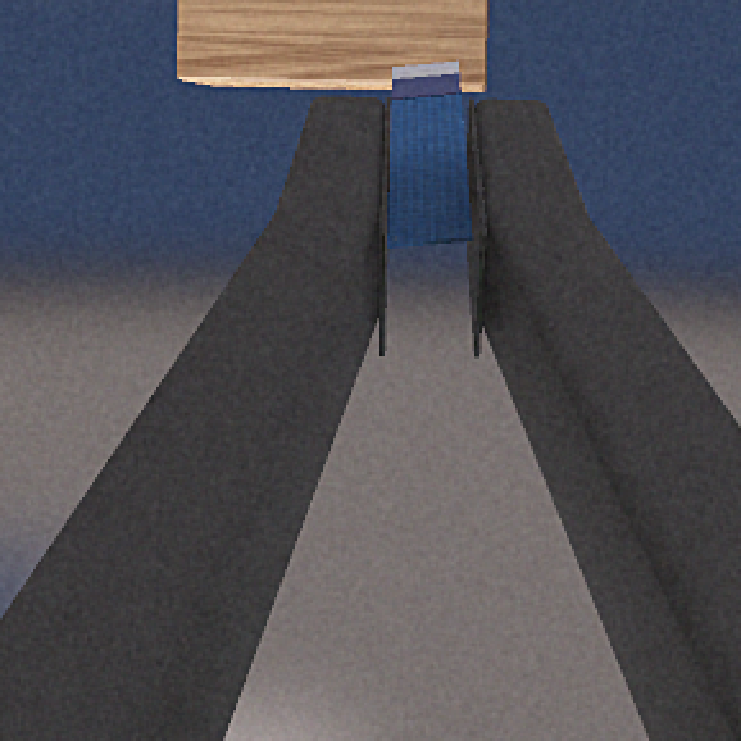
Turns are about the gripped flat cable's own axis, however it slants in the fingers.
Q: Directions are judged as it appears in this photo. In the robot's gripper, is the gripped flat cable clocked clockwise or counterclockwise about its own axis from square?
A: counterclockwise

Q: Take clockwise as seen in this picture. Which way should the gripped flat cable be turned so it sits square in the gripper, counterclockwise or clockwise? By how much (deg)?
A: clockwise, 7°

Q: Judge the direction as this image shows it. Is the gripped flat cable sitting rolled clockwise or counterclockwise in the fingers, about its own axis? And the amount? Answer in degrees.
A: counterclockwise, 7°
